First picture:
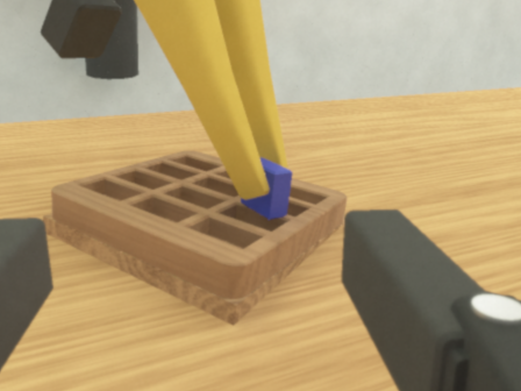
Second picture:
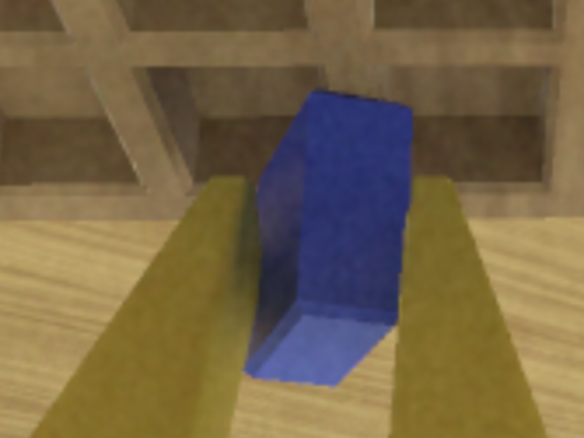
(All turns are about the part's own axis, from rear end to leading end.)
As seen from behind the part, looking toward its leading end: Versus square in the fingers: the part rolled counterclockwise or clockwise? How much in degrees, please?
clockwise, 21°
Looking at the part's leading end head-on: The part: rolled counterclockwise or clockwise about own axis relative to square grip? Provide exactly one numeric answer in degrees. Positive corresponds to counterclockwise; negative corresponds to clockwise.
21
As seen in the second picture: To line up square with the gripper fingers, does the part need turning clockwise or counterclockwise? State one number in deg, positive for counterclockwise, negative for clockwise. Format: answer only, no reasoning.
21
